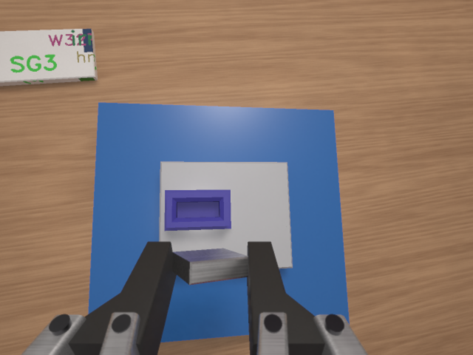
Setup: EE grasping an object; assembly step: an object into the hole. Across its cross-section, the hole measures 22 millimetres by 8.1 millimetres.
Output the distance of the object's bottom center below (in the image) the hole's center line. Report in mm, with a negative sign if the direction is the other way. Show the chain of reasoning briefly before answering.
Bottom at (198, 258), hole at (198, 209)
Gap along the axis ≈ 30.8 mm
Pushed straight in, it lands at (198, 248)
Its miss has a component of 39.0 px toward the bottom of the picture
Scale that way ≈ 2.03 px/mm
Offset = 39.0 / 2.03 = 19.2 mm
Answer: +19.2
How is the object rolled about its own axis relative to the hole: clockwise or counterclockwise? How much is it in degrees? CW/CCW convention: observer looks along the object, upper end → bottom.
1 deg clockwise
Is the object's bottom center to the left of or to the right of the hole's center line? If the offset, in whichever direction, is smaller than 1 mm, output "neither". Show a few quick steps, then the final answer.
Bottom at (198, 258), hole at (198, 209)
Gap along the axis ≈ 30.8 mm
Pushed straight in, it lands at (198, 248)
Its miss has a component of 1.1 px right
Scale that way ≈ 2.01 px/mm
Offset = 1.1 / 2.01 = 0.5 mm
Answer: neither
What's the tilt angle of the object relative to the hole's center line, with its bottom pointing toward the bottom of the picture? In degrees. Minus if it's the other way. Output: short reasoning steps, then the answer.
Bottom at (198, 258)
20 mm back along its center line: (220, 269)
If it were straight, that would be at (198, 269)
The difference has a component of 1.7 px toward the bottom of the picture
At about 3.31 px/mm, that's 1.7 / 3.31 = 0.5 mm
Its upper end leans asin(0.5 / 20) = 1° that way, so its bottom points toward the top of the picture
Answer: -1
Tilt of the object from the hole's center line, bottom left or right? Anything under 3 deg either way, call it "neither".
Left
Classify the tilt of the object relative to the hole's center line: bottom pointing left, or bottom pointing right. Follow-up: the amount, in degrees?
21 deg left
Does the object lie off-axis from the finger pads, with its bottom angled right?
No
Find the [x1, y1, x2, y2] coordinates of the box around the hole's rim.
[176, 201, 220, 218]
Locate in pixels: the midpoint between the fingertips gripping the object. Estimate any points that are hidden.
(210, 259)
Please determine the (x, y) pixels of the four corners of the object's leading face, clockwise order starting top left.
(173, 253), (221, 249), (221, 263), (172, 268)
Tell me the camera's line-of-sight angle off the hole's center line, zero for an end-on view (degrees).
1
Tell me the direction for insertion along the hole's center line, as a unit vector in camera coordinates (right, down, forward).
[-0.14, 0.13, 0.98]
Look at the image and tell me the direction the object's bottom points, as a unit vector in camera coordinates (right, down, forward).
[-0.48, 0.09, 0.87]
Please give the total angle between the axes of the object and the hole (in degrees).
21
